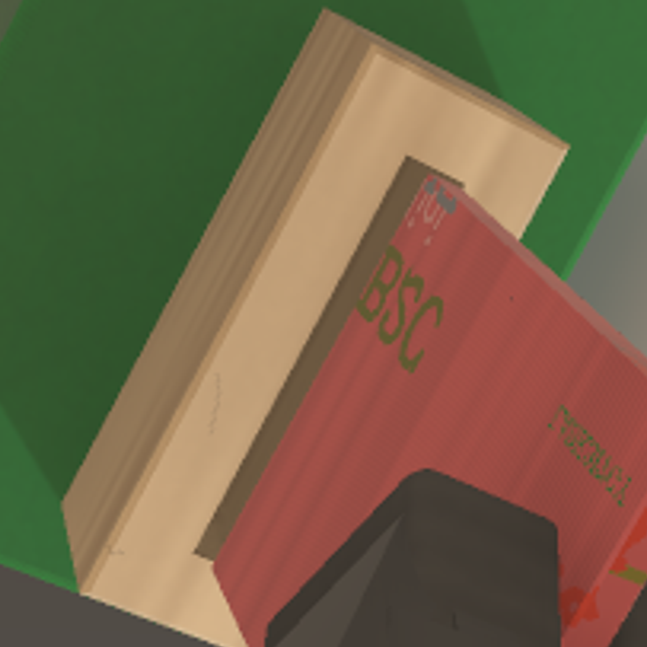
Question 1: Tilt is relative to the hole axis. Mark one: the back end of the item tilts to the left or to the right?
right
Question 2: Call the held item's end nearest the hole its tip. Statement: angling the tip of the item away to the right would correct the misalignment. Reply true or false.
true
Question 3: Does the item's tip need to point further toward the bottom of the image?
Yes
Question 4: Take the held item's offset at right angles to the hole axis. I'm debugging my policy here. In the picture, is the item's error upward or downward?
Upward
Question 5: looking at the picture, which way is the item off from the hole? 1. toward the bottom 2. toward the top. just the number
2
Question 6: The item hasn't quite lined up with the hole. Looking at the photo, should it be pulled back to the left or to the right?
It should be pulled back to the right.
